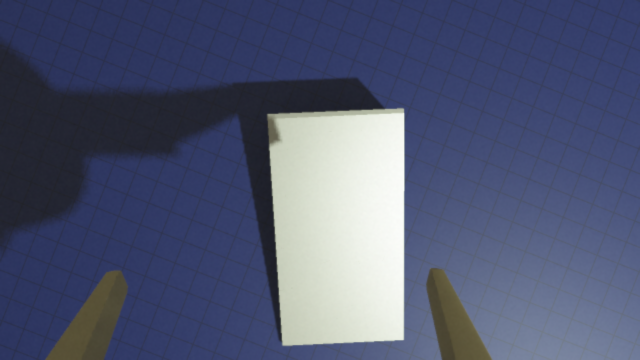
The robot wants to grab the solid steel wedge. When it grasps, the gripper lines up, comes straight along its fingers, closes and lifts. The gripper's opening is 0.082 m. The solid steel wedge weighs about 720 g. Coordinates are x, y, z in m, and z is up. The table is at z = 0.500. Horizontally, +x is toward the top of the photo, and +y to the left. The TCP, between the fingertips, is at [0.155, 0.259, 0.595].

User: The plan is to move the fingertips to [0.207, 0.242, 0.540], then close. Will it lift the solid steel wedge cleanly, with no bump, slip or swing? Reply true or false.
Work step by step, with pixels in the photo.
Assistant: Open fingertips: [226, 111] and [436, 110]
Their height above the table: 0.040 m
Way in: clear.
Between the pads: nothing. They close 0.023 m to the side of it.
Answer: false

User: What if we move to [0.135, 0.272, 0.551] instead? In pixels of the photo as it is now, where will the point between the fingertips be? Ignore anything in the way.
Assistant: [249, 303]
